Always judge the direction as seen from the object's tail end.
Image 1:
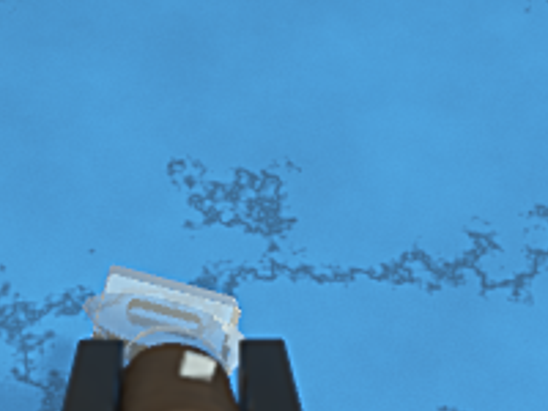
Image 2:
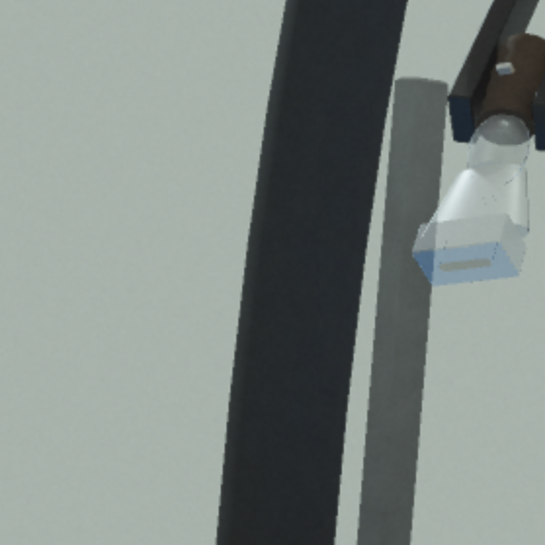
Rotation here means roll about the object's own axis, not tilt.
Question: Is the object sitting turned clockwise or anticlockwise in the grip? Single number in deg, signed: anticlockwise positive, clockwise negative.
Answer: -16
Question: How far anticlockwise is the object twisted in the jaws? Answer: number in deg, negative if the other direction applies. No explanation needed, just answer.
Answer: -16
